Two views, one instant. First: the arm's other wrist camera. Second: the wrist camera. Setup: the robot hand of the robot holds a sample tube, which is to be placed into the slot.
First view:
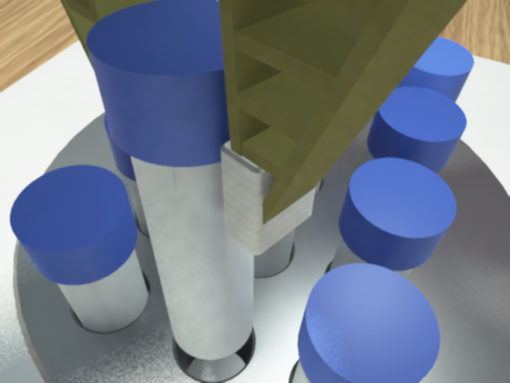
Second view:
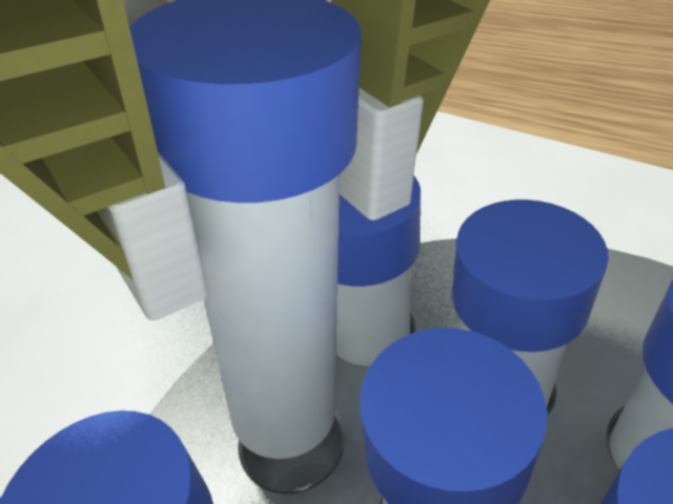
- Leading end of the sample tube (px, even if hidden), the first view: (213, 322)
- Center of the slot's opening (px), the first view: (214, 340)
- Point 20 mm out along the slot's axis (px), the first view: (212, 309)
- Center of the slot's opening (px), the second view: (291, 439)
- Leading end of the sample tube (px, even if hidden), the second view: (283, 411)
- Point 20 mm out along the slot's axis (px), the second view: (277, 390)
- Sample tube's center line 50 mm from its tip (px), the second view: (265, 230)
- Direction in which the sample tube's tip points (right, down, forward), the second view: [-0.01, 0.73, 0.69]
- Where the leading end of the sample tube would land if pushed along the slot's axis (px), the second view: (291, 439)
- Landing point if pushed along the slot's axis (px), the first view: (214, 340)
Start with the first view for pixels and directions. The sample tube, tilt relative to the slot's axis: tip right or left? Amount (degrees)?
Right, 1.0°
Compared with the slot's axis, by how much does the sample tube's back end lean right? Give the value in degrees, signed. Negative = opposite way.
-1.0
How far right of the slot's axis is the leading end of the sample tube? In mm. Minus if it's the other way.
0.0
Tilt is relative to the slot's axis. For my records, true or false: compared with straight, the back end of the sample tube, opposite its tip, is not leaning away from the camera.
False
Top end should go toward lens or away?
toward
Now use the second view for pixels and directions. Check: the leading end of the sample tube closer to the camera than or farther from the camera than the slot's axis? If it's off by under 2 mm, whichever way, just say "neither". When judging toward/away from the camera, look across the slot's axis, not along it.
neither
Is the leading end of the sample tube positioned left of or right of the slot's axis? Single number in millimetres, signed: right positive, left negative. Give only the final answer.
0.0
